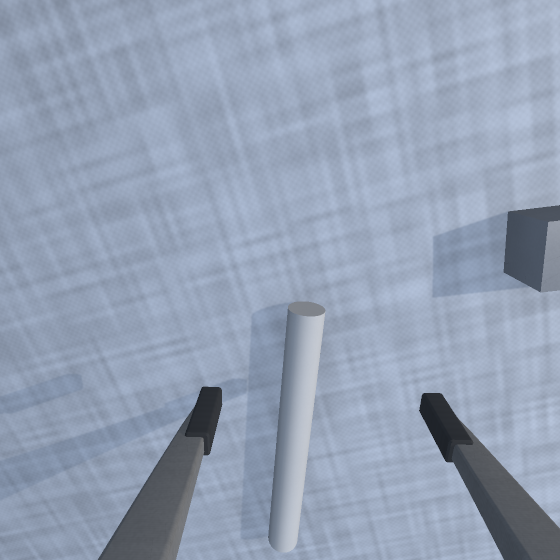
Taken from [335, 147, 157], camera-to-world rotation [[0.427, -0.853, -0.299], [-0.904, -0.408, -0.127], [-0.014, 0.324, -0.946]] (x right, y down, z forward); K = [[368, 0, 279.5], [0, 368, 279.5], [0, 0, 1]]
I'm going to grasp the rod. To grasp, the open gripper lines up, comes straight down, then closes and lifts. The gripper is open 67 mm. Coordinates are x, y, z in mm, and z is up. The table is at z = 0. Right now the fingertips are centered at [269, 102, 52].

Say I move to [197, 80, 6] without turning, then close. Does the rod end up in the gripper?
Yes

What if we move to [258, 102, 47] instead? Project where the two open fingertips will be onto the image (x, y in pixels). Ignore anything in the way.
[213, 409] and [398, 415]

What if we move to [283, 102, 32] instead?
[245, 334] and [421, 339]
